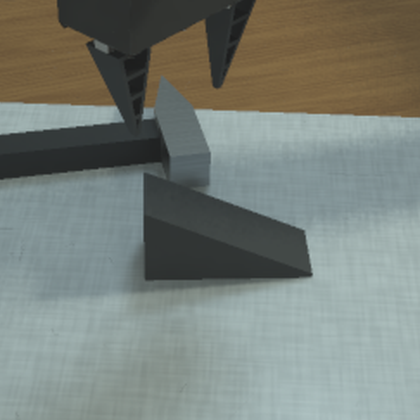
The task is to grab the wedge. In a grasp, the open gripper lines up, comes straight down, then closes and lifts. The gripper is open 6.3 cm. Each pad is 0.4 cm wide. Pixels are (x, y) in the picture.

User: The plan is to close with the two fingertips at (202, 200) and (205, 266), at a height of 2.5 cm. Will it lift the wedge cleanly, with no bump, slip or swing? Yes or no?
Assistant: Yes
